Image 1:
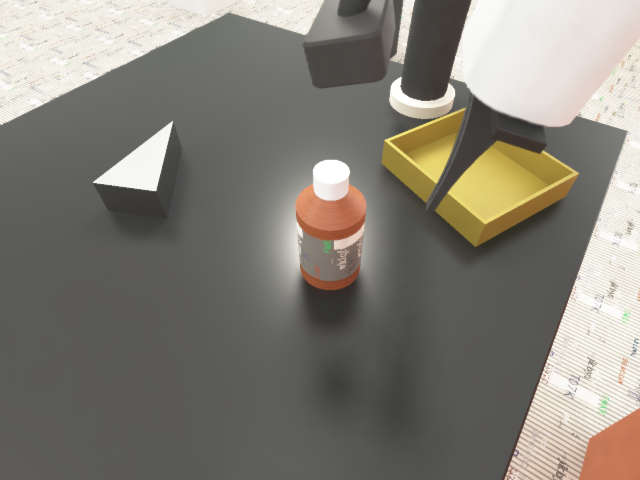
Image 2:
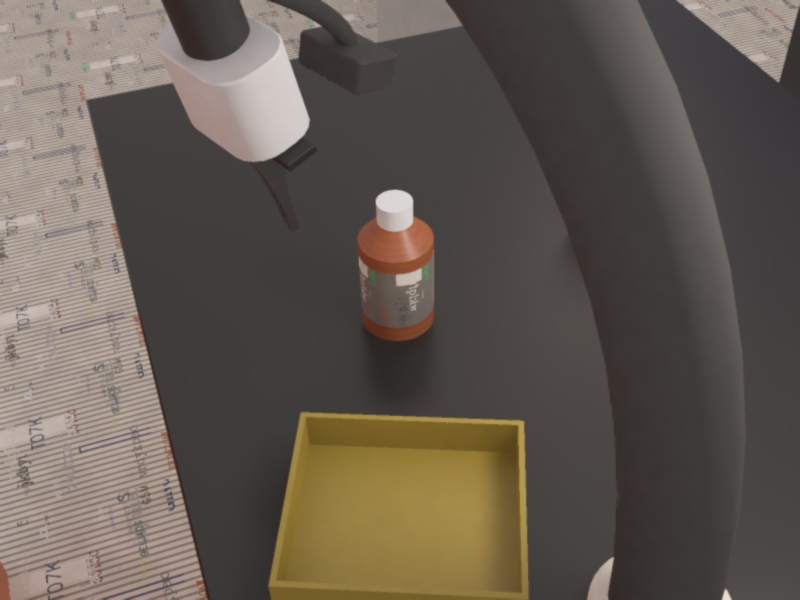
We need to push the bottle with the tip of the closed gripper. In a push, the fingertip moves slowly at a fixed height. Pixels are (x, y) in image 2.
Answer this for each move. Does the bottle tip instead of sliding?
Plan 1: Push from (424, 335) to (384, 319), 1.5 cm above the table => No
